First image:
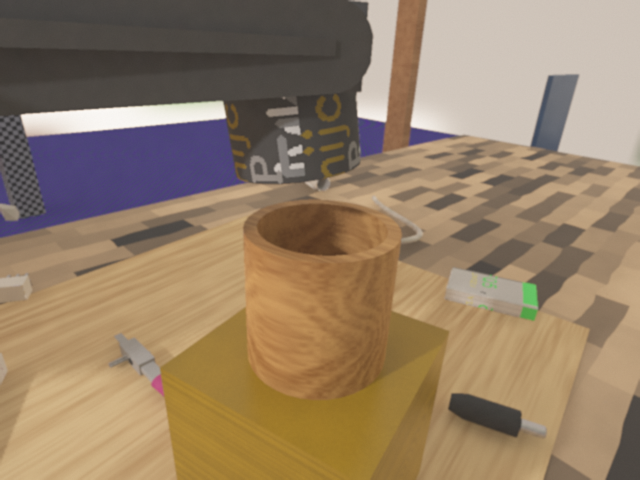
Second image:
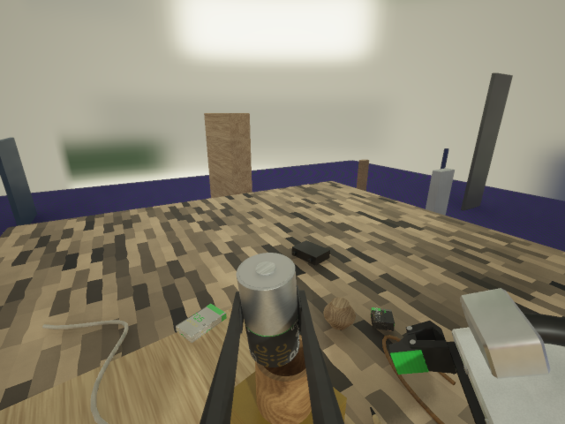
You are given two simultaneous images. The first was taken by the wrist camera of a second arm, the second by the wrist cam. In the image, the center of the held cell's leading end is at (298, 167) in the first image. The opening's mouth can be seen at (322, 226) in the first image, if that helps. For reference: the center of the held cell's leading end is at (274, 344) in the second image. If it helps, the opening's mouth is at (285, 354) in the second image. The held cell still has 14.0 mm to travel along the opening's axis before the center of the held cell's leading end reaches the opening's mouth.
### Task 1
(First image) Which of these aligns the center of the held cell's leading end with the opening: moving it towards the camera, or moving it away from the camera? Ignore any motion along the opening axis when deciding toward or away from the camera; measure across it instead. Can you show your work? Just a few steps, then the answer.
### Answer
The first image: tip at (298, 167), opening at (322, 226)
The second image: tip at (274, 344), opening at (285, 354)
Let g be the gap along the axis, d the offset away from the first image's camera, and s the offset to the right in the first image
s ≈ -6.9 mm
In the first image it looks 15.0 mm out along the axis: 0.92 g + 0.39 d + 0.01 s = 15.0
In the second image it looks -7.2 mm across the axis (right is positive): -0.97 d + 0.22 s = -7.2
Solving: g = 13.9 mm, d = 5.9 mm
Answer: towards
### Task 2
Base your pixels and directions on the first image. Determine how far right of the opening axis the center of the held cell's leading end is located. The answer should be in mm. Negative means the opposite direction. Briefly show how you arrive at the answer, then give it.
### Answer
Tip at (298, 167), opening at (322, 226)
Gap along the axis ≈ 14.0 mm
Pushed straight in, it lands at (297, 217)
Its miss has a component of 25.3 px left
Scale that way ≈ 3.67 px/mm
Offset = 25.3 / 3.67 = 6.9 mm
Answer: -6.9
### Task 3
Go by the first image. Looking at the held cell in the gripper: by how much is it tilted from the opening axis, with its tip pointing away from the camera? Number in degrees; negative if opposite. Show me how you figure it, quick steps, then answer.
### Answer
Tip at (298, 167)
10 mm back along its center line: (293, 129)
If it were straight, that would be at (299, 129)
The difference has a component of 0.3 px away from the camera
At about 0.74 px/mm, that's 0.3 / 0.74 = 0.4 mm
Its tail end leans asin(0.4 / 10) = 2° that way, so its tip points towards the camera
Answer: -2
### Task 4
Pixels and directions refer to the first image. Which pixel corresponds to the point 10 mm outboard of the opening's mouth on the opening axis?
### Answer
(324, 190)
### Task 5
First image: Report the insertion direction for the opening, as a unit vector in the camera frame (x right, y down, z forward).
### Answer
[-0.04, 0.91, 0.42]
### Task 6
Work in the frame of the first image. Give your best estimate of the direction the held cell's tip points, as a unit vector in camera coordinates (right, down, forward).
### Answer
[0.10, 0.92, 0.39]
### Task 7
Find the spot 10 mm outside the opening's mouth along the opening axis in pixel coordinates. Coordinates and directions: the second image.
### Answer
(285, 342)
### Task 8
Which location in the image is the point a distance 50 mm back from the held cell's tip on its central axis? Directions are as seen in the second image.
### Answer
(267, 284)
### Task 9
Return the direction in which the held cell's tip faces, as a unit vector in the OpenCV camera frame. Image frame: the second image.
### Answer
[0.07, 0.89, 0.45]
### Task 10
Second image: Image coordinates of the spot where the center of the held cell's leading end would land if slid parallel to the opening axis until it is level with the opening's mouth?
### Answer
(274, 360)
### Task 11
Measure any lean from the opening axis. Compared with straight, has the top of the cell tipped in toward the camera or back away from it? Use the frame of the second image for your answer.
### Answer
It has tipped 7 degrees in toward the camera.
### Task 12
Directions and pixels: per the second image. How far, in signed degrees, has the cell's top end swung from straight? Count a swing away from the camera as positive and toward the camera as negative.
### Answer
-7°
